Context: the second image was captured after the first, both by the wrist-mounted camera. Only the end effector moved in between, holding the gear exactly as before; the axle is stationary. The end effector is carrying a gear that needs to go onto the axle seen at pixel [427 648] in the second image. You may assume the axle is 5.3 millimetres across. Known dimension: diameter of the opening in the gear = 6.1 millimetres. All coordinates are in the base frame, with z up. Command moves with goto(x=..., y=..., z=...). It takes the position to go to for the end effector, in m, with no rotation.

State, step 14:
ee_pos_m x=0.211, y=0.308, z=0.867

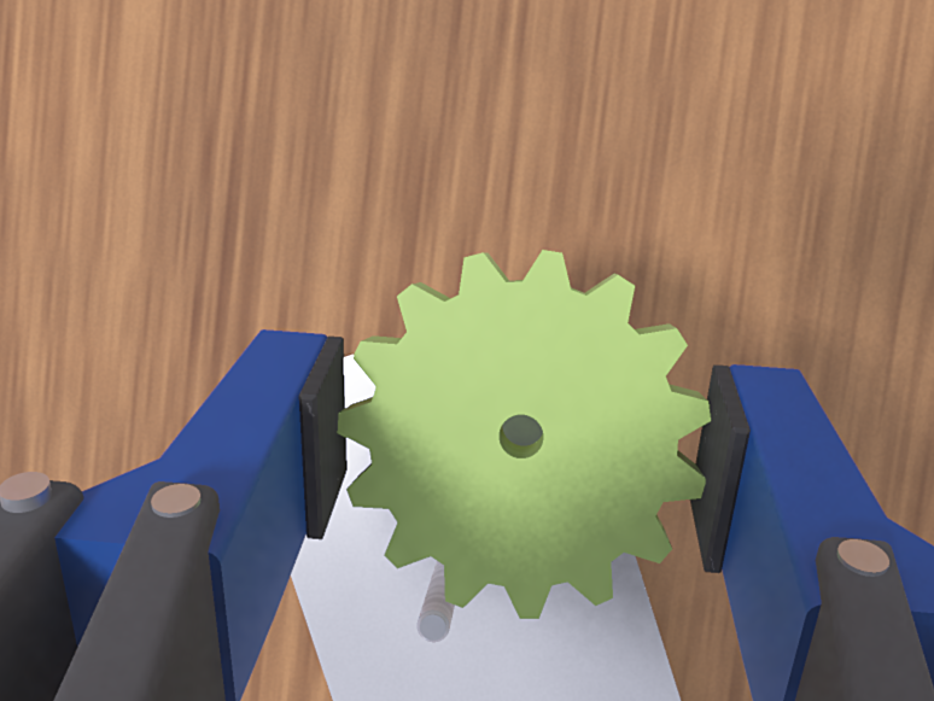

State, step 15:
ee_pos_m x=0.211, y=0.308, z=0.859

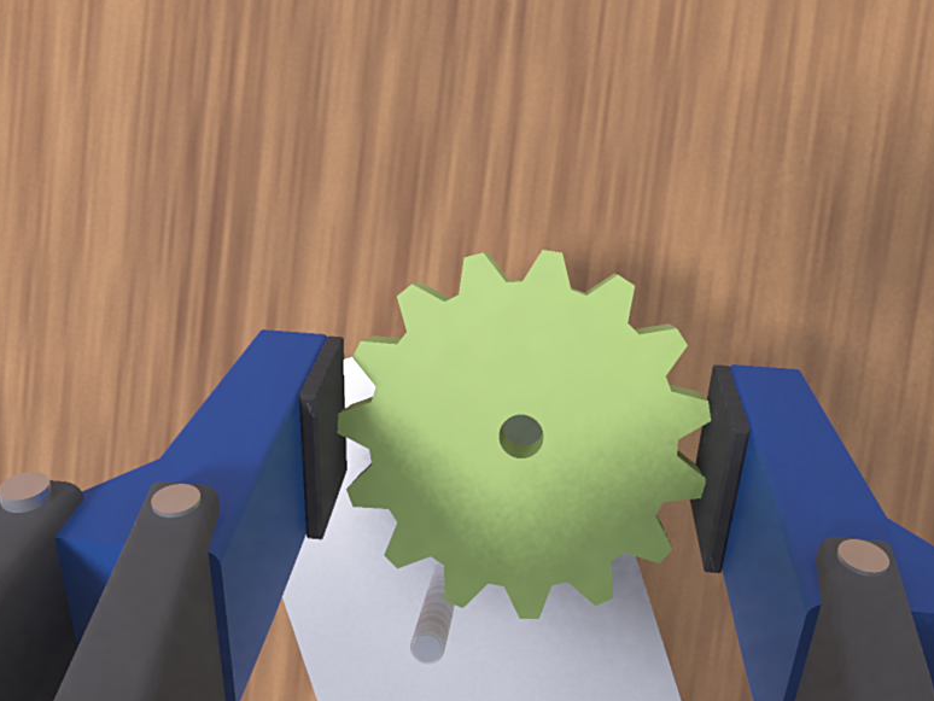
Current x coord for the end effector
0.211
